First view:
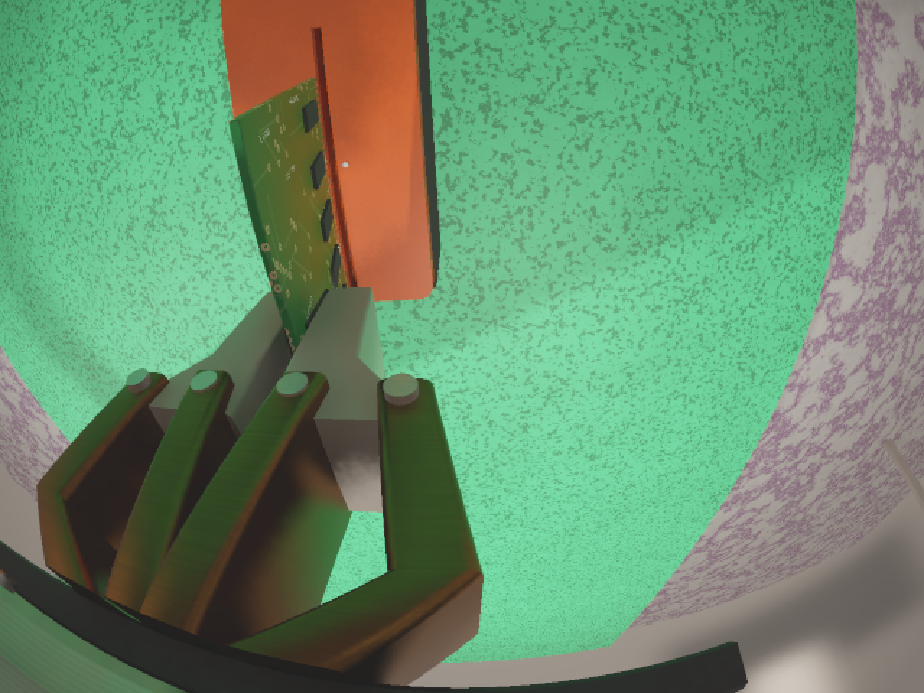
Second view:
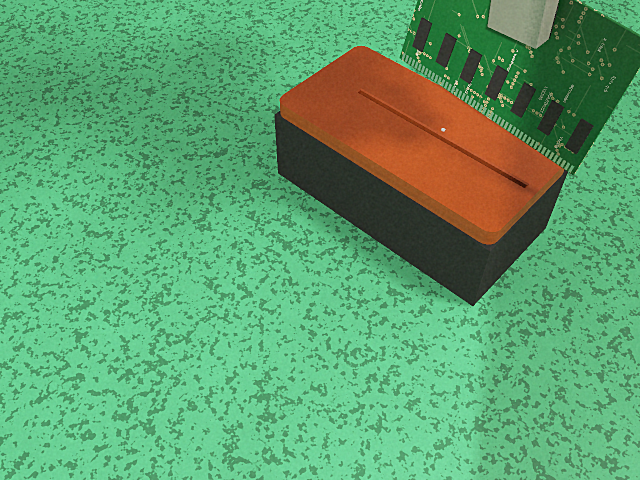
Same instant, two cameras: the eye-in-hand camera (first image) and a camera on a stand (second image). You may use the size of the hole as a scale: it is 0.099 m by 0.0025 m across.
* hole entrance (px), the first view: [332, 166]
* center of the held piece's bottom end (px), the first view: [336, 234]
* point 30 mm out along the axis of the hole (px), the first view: [302, 189]
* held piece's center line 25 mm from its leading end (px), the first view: [328, 277]
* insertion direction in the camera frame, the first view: [0.00, -0.59, 0.81]
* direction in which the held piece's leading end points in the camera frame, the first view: [-0.17, -0.65, 0.74]
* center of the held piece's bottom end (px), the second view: [482, 112]
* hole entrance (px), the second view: [437, 134]
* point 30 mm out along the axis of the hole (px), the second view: [446, 84]
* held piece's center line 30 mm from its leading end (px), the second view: [507, 56]
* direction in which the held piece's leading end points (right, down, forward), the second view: [-0.19, 0.67, 0.72]
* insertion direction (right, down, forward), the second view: [-0.01, 0.64, 0.77]
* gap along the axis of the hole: 21 mm
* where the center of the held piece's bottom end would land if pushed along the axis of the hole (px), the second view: [473, 147]
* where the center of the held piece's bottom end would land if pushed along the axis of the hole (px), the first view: [352, 212]

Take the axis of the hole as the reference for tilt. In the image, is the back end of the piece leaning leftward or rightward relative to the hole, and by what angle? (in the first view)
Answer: Rightward, 9.7°

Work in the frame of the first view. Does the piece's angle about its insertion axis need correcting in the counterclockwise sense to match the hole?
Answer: Yes.

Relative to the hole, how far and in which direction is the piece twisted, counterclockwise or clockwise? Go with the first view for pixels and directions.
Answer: It's twisted 1.7° clockwise.

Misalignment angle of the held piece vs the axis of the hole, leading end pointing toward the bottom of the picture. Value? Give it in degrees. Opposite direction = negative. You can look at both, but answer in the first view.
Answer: -5.2

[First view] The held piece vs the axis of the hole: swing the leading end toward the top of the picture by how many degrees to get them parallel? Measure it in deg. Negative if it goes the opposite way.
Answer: -5.2

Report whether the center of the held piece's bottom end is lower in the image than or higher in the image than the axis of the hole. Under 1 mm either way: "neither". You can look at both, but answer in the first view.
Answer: lower

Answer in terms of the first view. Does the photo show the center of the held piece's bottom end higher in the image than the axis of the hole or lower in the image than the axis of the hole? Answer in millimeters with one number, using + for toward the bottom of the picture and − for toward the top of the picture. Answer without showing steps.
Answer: 18

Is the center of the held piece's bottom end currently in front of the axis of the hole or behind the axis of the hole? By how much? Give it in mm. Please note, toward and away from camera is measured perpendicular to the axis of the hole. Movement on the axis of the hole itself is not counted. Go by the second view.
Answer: in front, 4 mm
